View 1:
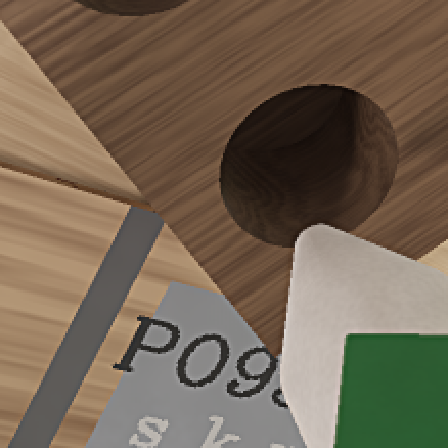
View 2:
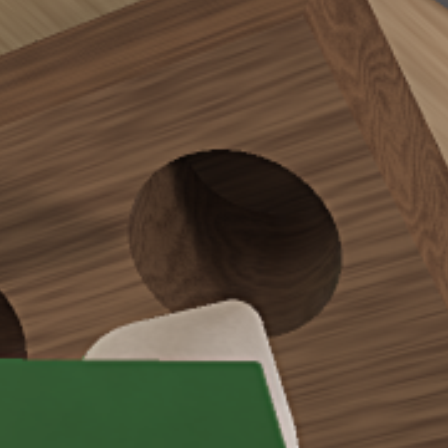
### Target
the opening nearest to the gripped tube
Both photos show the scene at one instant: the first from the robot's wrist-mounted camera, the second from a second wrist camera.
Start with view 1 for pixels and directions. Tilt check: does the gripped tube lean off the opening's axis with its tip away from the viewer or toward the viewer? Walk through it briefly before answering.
Tip at x=315, y=243
10 mm back along its center line: x=344, y=292
If it were straight, that would be at x=335, y=289
The difference has a component of 7.3 px away from the viewer
At about 6.94 px/mm, that's 7.3 / 6.94 = 1.1 mm
Its rear end leans asin(1.1 / 10) = 6° that way, so its tip points toward the viewer
So: Toward
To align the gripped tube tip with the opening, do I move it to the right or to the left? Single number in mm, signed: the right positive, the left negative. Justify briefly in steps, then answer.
Tip at x=315, y=243, opening at x=311, y=167
Gap along the axis ≈ 16.4 mm
Pushed straight in, it lands at x=288, y=179
Its miss has a component of 25.1 px to the left
Scale that way ≈ 7.39 px/mm
Offset = 25.1 / 7.39 = 3.4 mm
So: 3.4
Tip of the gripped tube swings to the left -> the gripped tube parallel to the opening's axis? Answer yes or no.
No
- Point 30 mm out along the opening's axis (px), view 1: x=369, y=293
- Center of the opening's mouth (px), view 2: x=232, y=246
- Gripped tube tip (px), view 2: x=237, y=324
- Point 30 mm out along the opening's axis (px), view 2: x=181, y=410
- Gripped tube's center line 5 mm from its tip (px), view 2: x=224, y=348
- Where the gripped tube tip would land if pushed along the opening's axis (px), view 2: x=260, y=242
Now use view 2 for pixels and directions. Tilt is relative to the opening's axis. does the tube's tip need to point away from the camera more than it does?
no
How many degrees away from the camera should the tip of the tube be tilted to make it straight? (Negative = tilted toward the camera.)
-3°
